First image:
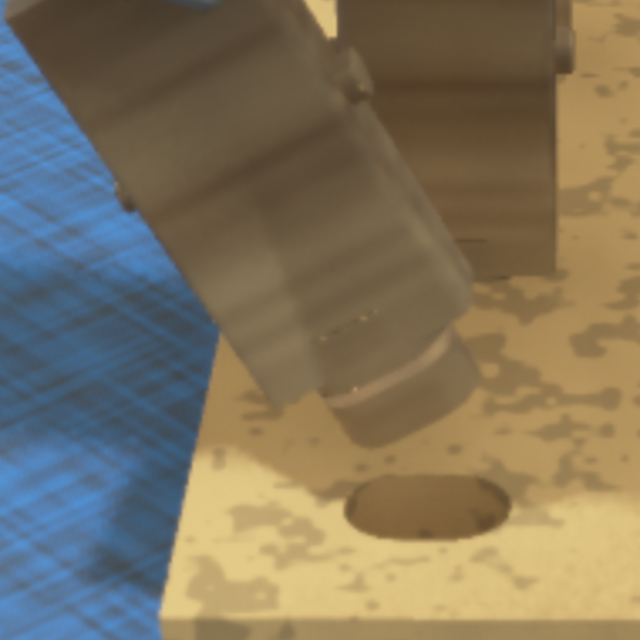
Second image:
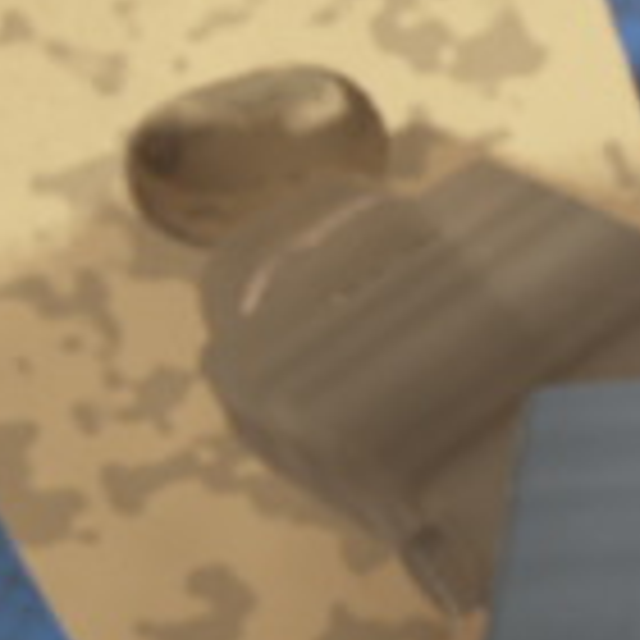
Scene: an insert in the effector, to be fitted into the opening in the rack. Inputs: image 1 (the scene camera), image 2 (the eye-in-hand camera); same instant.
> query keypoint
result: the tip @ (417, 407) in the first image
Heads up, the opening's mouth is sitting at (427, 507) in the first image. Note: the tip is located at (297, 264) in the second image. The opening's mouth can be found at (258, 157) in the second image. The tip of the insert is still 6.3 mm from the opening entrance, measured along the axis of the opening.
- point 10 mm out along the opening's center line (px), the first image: (421, 373)
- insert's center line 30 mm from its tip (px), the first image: (164, 23)
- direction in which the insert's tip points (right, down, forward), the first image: [0.49, 0.70, 0.51]
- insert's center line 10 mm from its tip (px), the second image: (434, 340)
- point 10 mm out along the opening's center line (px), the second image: (274, 274)
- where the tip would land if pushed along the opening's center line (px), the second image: (286, 192)
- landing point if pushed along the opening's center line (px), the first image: (421, 490)
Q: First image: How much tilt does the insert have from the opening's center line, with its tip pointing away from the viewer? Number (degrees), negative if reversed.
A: -4
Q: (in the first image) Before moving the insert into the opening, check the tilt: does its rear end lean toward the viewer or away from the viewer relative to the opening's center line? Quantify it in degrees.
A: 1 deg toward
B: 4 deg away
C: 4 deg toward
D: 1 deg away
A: B
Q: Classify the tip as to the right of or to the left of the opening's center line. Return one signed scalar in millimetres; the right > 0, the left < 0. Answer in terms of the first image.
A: 0
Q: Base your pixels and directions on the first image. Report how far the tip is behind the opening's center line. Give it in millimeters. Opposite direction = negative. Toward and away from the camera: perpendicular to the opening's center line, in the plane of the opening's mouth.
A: 2
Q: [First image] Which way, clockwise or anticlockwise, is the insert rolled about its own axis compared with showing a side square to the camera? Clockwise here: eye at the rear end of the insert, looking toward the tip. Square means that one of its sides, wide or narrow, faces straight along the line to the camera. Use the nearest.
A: clockwise
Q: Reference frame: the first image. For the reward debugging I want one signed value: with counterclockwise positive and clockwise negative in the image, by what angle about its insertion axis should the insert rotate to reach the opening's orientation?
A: -2°
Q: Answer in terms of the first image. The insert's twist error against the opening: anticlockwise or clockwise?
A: The twist error is anticlockwise.
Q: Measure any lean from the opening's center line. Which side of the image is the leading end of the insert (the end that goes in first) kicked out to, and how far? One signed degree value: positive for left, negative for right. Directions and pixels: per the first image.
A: -28°
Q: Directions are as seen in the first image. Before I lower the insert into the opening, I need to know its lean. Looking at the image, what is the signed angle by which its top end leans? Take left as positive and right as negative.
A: 28°
